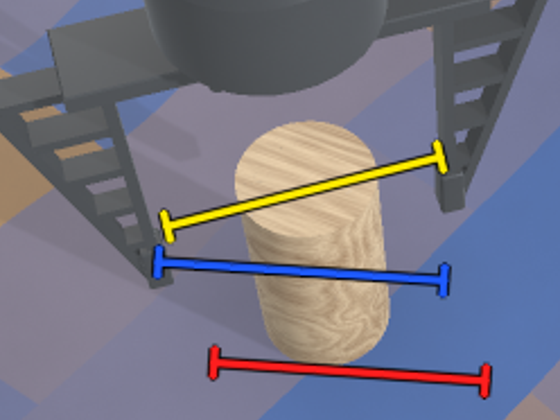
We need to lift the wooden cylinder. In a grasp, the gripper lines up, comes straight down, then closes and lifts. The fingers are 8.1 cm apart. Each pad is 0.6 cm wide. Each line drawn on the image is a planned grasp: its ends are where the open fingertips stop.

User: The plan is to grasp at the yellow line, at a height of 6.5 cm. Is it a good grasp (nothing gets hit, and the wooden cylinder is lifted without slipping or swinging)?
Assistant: Yes.
